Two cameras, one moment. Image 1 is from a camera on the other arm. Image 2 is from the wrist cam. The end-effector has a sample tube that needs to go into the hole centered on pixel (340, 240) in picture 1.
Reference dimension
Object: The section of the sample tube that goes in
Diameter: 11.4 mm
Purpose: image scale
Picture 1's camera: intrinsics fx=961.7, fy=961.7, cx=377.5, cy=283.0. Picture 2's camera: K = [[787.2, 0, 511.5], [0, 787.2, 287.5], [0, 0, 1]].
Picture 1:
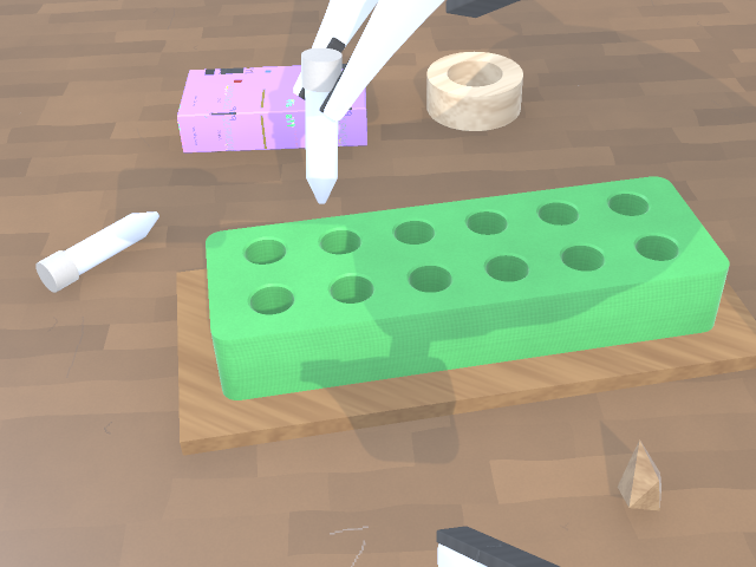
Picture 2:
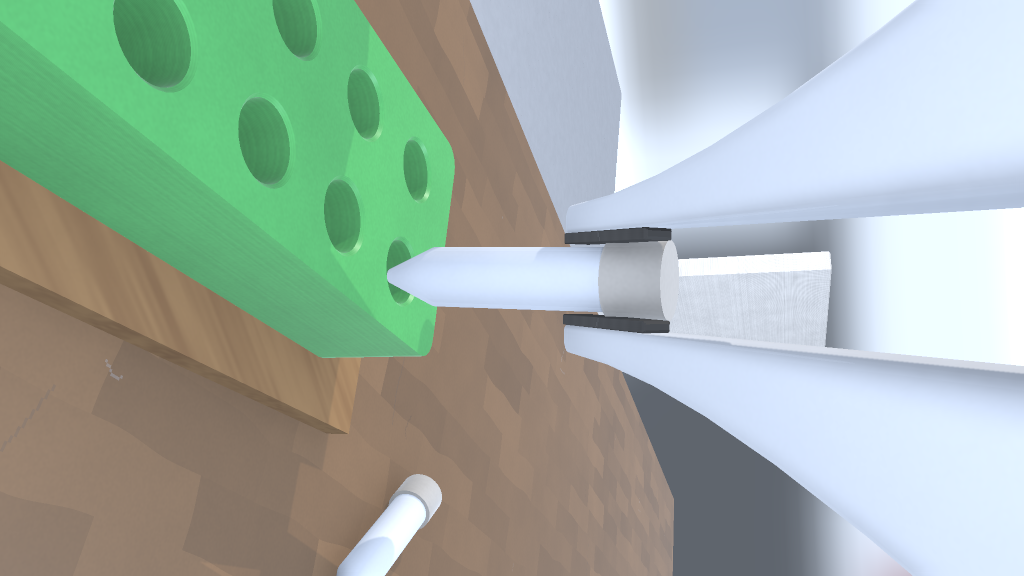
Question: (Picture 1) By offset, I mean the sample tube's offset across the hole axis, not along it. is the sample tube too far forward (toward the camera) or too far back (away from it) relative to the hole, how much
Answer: too far back, 11.2 mm

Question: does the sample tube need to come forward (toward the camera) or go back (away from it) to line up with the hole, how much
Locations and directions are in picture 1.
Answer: forward, 11.2 mm

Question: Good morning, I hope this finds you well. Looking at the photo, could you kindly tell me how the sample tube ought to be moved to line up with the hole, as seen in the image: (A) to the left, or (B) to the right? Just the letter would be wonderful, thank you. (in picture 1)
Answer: B

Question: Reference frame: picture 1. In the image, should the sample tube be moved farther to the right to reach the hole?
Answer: Yes

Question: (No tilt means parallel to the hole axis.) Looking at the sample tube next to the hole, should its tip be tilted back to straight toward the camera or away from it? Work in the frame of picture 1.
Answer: Its tip should be tilted back away from the camera.

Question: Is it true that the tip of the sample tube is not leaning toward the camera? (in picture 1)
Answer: No

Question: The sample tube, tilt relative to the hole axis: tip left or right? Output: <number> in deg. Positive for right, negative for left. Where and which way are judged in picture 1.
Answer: -4

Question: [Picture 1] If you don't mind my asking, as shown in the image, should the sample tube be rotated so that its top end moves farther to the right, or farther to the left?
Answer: Its top end should move 4° farther to the left.
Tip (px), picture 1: (321, 202)
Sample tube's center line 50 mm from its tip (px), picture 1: (321, 70)
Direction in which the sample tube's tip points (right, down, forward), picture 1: [-0.03, 0.84, 0.54]
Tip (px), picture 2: (390, 275)
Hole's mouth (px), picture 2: (345, 216)
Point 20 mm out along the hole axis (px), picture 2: (437, 208)
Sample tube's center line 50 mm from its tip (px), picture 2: (638, 280)
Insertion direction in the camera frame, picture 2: [-0.95, 0.04, 0.31]
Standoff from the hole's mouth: 9.7 mm
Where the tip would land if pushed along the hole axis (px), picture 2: (347, 278)
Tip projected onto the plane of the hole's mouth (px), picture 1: (323, 223)

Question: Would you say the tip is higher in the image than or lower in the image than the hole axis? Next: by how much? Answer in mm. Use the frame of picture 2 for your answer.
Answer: Lower, 12.5 mm
